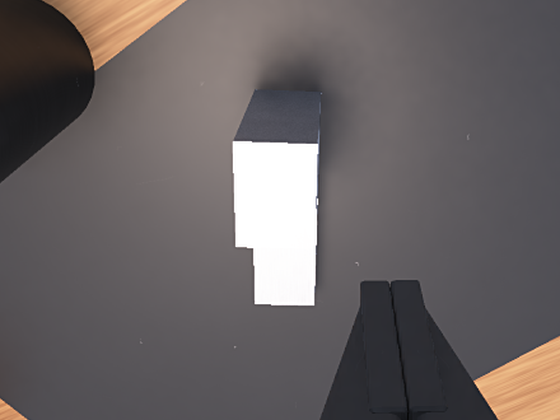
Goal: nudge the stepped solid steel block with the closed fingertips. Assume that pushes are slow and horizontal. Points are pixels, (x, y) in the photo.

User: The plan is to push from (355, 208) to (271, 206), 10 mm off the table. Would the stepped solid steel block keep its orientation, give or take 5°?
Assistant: No.
